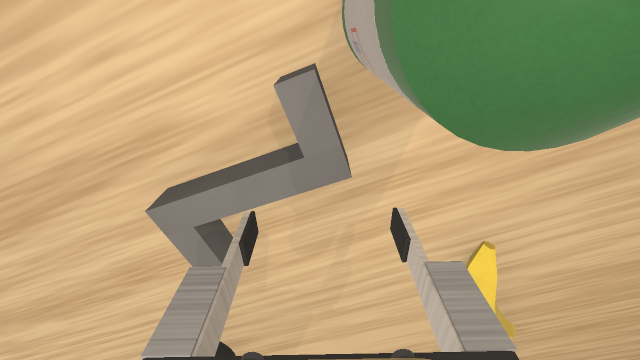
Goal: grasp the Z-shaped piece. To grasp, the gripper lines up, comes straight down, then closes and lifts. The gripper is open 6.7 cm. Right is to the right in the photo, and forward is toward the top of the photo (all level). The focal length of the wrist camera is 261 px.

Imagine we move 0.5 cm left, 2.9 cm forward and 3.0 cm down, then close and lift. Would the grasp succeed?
Yes.

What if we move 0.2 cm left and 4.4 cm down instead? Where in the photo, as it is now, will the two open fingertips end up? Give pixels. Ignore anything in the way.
(267, 178) and (370, 175)

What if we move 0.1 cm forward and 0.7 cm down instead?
(259, 212) and (388, 208)

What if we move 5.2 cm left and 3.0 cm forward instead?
(131, 168) and (282, 164)

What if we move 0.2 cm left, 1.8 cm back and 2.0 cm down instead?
(264, 223) and (376, 220)

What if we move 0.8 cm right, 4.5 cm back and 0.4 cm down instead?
(280, 277) and (392, 274)

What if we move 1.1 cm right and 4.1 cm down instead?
(288, 180) and (393, 177)
